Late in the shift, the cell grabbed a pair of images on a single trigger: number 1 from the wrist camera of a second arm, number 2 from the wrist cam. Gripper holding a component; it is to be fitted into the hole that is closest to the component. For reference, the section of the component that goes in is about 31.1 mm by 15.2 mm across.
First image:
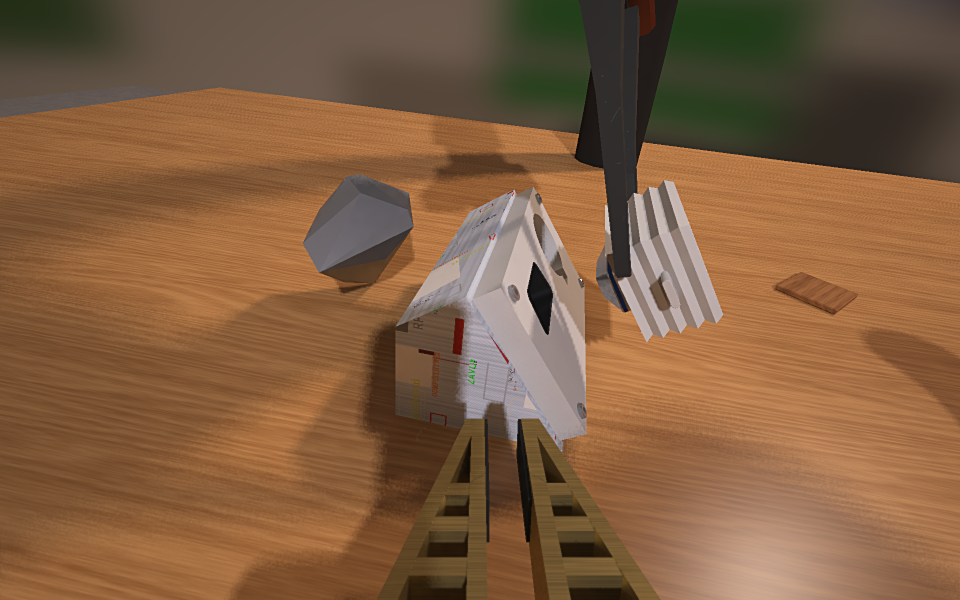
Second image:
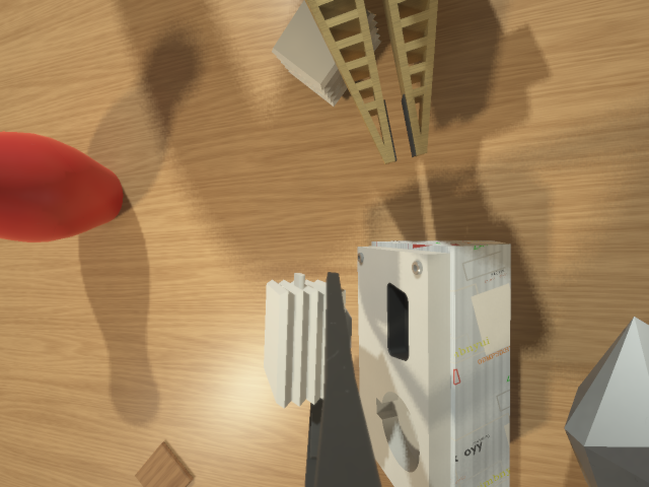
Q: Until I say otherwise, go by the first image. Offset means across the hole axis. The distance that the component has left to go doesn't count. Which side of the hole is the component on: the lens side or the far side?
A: the far side
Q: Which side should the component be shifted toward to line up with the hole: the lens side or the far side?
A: the lens side
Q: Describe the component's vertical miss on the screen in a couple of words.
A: Too far down
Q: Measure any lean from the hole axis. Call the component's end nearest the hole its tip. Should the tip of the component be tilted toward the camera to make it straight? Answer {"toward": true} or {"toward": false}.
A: {"toward": true}
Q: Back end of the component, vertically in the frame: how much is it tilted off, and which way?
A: 2°, down
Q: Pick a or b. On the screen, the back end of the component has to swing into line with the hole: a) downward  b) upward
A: b
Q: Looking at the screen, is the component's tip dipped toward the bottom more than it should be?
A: No
